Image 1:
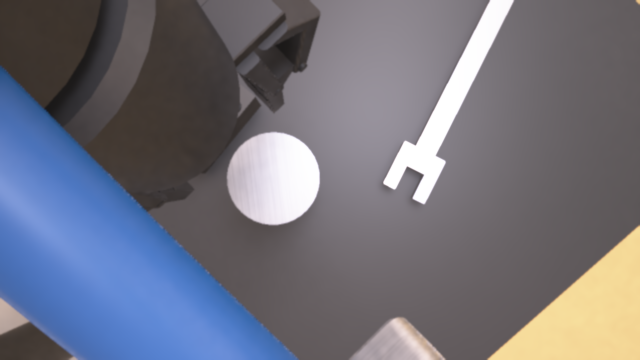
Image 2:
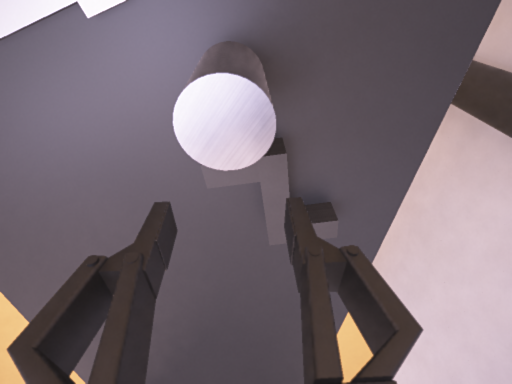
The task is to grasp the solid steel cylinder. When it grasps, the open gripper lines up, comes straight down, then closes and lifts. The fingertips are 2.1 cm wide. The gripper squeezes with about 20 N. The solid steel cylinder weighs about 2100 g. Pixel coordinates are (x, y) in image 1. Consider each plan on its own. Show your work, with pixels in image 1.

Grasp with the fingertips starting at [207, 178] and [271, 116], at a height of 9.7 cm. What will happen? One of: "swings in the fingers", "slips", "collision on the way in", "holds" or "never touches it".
Way in: clear.
The fingers overlap it by 0.4 cm from their tips.
They meet a corner or a slope.
That's too steep for friction to hold.
Answer: slips

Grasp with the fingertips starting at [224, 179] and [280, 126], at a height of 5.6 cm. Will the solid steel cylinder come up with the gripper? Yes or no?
Way in: clear.
The fingers overlap it by 4.5 cm from their tips.
They meet a corner or a slope.
That's too steep for friction to hold.
Answer: No
